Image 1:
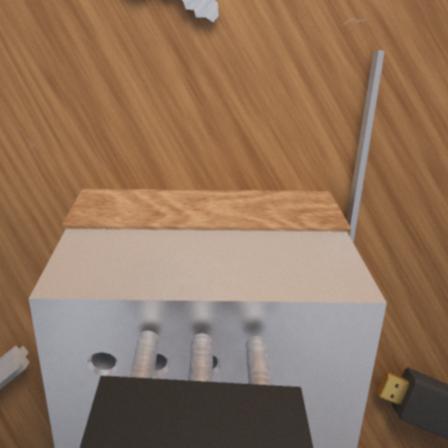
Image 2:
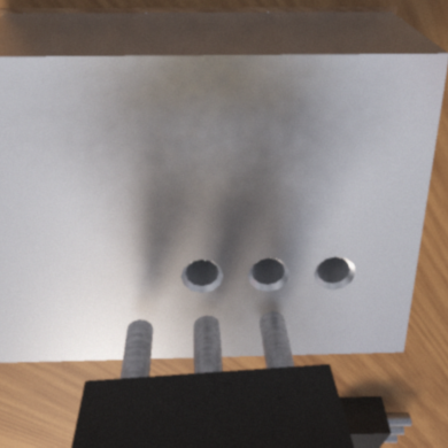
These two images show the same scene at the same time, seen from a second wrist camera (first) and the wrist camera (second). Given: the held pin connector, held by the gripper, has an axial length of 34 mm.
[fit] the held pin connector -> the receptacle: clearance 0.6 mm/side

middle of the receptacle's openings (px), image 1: (153, 364)
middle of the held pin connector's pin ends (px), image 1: (202, 341)
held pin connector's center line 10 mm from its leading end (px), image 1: (200, 390)
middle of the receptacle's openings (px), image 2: (268, 274)
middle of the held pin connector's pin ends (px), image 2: (206, 325)
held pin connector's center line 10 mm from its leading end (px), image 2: (209, 384)
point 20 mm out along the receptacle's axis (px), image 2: (287, 398)
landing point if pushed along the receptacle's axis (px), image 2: (206, 317)
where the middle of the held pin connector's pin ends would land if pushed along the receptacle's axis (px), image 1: (202, 334)

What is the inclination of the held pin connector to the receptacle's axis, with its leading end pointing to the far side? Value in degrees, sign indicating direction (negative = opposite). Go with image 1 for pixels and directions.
0

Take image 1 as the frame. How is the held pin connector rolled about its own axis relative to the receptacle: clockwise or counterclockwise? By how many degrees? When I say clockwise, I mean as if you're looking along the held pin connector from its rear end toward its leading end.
0°

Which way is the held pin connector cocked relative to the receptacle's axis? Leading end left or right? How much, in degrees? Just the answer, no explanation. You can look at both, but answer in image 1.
right, 2°

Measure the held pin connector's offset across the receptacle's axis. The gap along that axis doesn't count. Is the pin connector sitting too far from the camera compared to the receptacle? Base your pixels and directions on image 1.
No

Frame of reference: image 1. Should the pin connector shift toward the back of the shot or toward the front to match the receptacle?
Toward the back

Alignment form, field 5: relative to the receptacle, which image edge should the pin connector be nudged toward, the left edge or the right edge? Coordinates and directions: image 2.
Right edge
